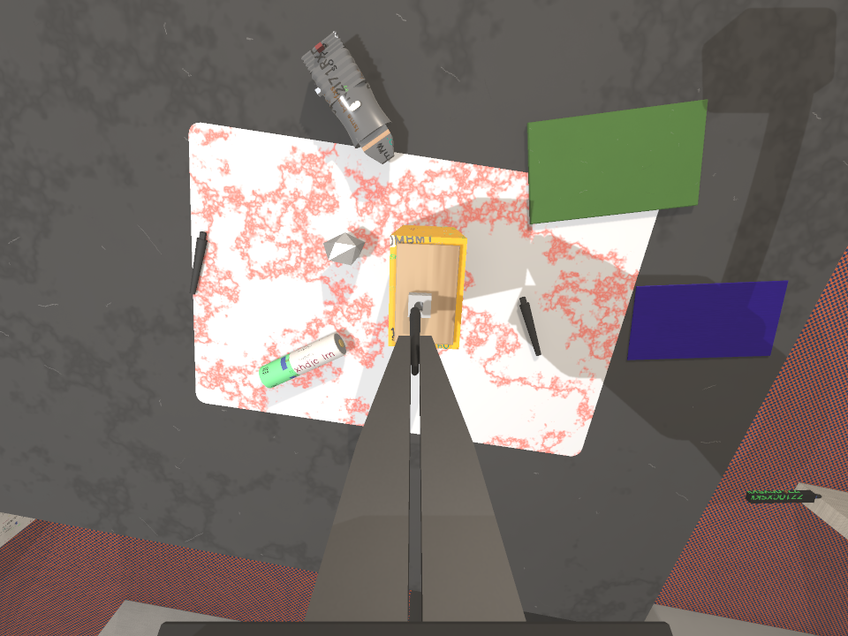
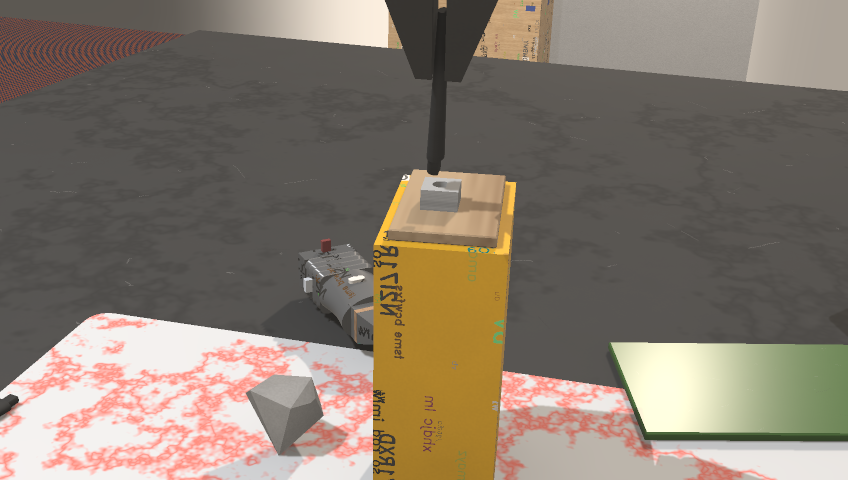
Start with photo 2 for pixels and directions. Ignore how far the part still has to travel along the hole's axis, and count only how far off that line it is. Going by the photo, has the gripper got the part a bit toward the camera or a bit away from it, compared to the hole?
A bit toward the camera, 1 mm.
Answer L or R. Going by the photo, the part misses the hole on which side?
L
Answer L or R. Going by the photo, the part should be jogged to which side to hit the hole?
R
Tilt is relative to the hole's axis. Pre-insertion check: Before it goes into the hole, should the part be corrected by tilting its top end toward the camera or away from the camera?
Its top end should be tilted 11° away from the camera.
